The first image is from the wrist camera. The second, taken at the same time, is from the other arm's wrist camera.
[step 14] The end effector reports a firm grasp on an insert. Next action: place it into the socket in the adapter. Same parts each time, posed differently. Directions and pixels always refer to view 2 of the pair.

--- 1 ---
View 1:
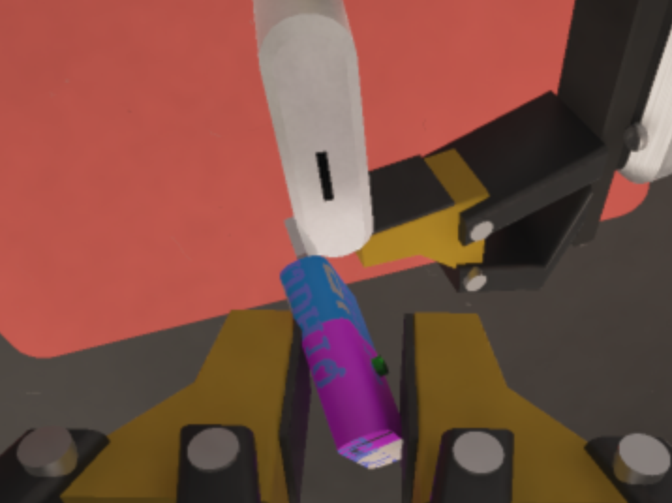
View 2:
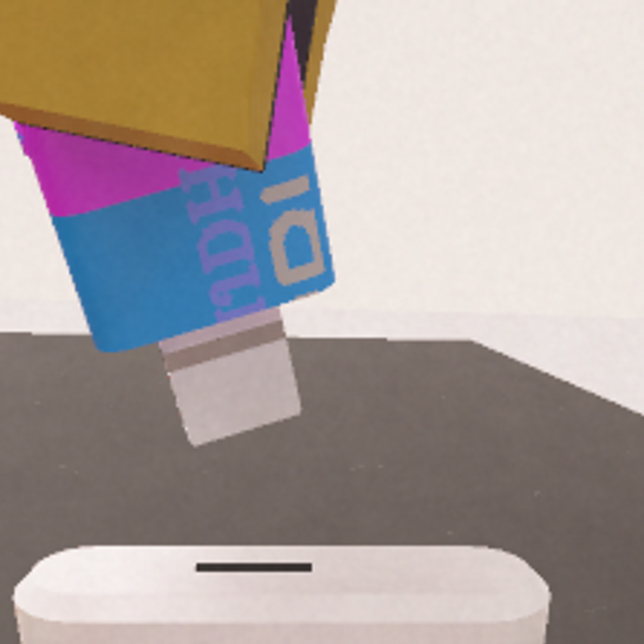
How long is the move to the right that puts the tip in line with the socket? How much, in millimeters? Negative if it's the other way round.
0.3
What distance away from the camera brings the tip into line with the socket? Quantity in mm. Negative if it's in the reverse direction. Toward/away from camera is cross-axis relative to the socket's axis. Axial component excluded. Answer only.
-4.7
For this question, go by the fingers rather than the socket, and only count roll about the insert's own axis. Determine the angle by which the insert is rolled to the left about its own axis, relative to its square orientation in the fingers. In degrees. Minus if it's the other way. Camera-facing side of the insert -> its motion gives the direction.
-15
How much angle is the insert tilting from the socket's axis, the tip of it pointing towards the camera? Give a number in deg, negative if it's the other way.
-9

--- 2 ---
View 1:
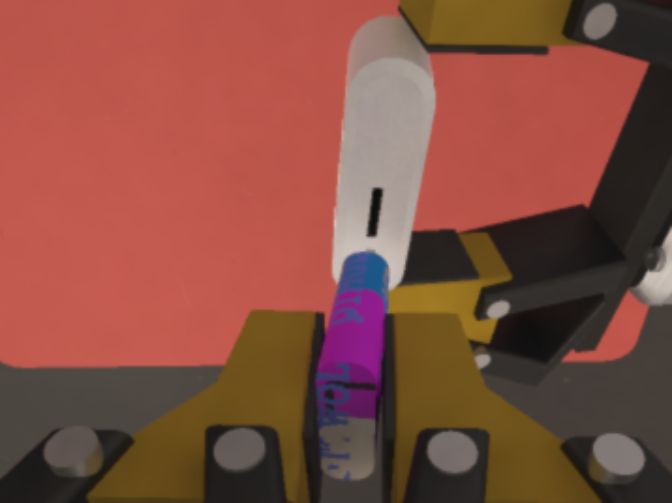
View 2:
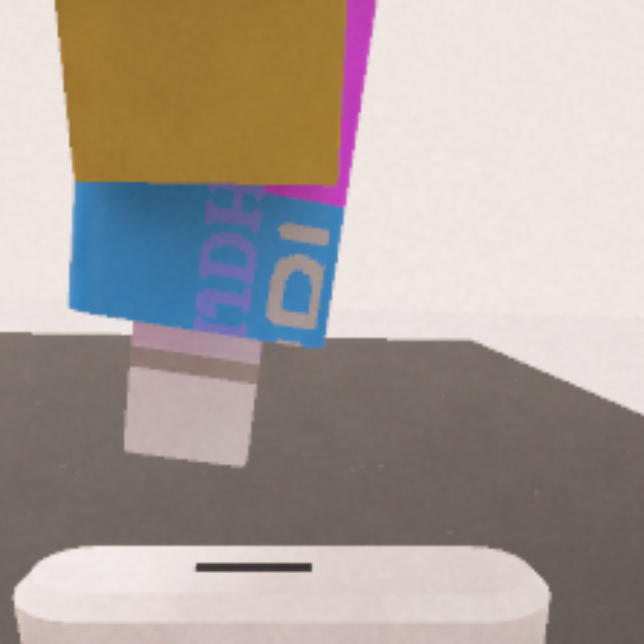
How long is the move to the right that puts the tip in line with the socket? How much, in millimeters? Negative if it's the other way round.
4.7
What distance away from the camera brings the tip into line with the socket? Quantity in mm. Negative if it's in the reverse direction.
-0.6
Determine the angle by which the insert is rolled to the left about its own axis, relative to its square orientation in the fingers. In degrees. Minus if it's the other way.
0
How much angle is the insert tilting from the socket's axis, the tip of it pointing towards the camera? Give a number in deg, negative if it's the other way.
5

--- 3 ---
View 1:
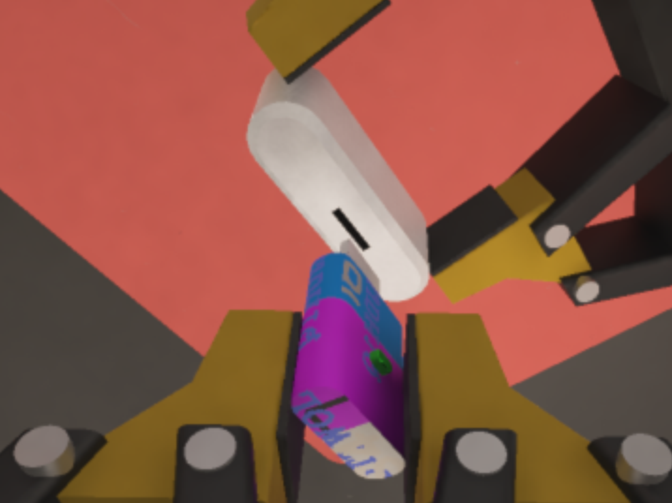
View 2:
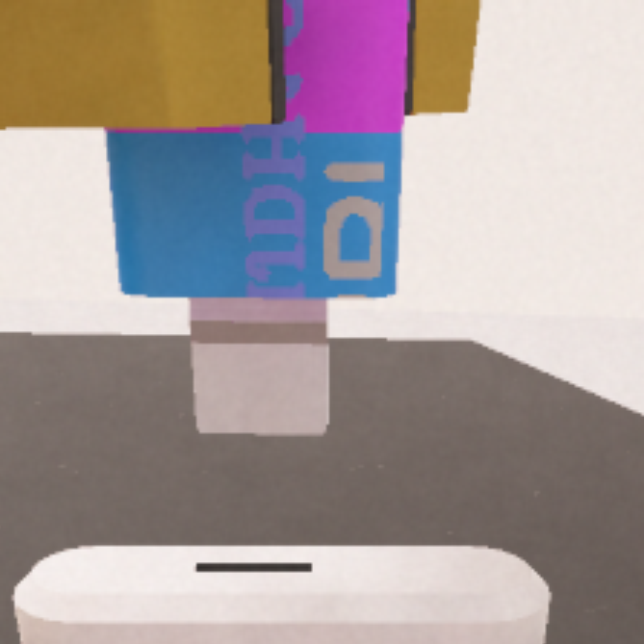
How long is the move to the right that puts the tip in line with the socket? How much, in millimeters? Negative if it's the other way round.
-0.9
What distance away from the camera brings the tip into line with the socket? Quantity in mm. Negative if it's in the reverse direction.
3.2
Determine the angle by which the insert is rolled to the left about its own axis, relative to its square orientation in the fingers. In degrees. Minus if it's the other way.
-31
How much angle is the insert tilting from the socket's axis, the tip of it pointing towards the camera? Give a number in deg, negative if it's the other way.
0

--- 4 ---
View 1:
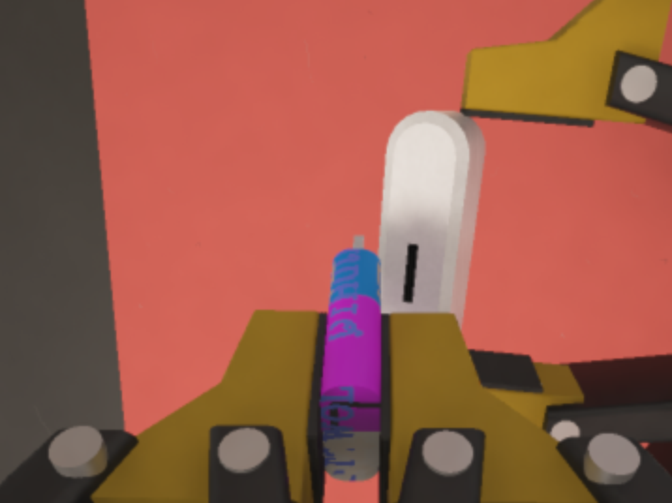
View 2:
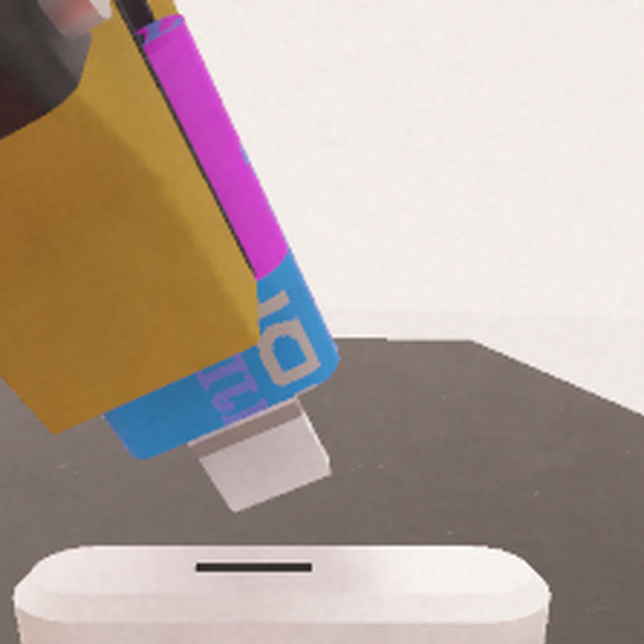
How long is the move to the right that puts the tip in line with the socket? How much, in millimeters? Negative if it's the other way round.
-2.4
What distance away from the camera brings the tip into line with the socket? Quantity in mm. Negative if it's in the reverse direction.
-6.8
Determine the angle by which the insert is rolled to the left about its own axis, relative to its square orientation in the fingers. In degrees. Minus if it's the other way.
0
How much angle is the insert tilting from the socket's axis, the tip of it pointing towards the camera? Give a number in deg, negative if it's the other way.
-18
